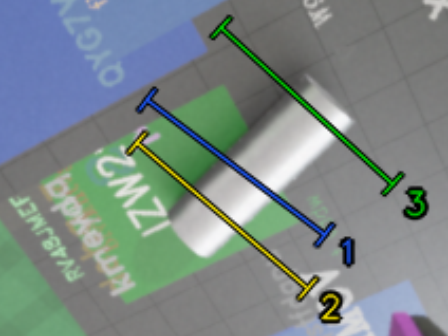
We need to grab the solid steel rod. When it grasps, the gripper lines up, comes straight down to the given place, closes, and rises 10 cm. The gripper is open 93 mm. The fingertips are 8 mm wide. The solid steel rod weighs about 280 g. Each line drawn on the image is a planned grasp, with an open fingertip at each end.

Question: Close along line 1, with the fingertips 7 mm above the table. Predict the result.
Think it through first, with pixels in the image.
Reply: Open fingertips: (147, 99) and (324, 234)
Way in: clear.
The fingers overlap it by 17 mm from their tips.
Width at the pads: 24 mm
Once gripped, the pads press on it head-on.
Weight: about 280 g
Center of mass: (257, 168), 6 mm horizontally from the middle of where it's gripped
The pads can hold that.
Answer: It's held firmly, and lifts cleanly.
